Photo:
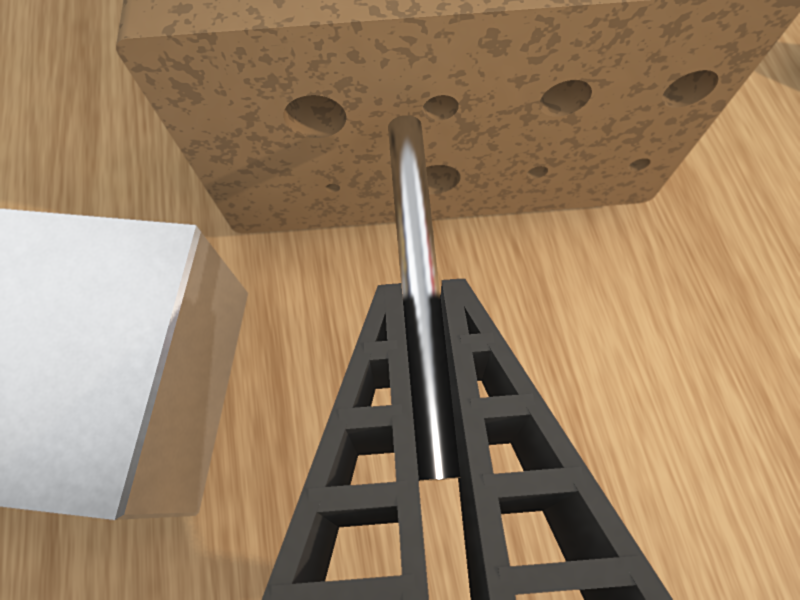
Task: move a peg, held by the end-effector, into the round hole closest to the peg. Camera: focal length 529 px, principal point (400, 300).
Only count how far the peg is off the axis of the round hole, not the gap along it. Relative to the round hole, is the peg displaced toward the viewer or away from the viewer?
Toward the viewer
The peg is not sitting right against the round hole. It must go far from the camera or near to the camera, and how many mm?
Far from the camera, by 3 mm.
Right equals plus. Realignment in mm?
7 mm
